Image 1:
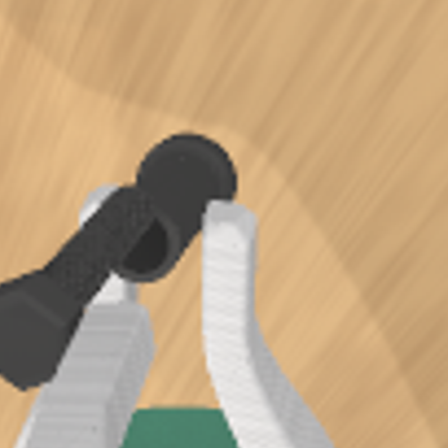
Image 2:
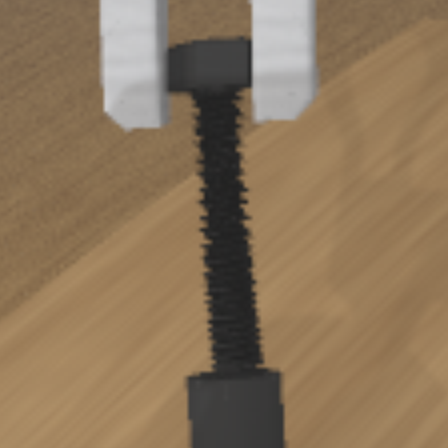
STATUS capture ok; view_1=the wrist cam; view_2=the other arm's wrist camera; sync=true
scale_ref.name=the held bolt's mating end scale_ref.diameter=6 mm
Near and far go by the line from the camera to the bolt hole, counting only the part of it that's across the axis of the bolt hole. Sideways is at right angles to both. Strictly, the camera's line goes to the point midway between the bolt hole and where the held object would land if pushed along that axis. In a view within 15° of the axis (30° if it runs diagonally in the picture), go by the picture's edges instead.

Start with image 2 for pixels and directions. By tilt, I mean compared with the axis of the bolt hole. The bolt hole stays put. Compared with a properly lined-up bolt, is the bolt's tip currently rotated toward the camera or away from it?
The tip is rotated 3° away from the camera.

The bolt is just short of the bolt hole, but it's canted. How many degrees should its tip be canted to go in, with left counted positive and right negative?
+3°

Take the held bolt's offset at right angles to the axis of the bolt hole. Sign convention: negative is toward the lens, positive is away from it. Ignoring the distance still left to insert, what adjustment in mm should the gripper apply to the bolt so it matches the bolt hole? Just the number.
-4.2

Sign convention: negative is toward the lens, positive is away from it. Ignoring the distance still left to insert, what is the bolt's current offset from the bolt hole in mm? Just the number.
4.2

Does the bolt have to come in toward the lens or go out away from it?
in
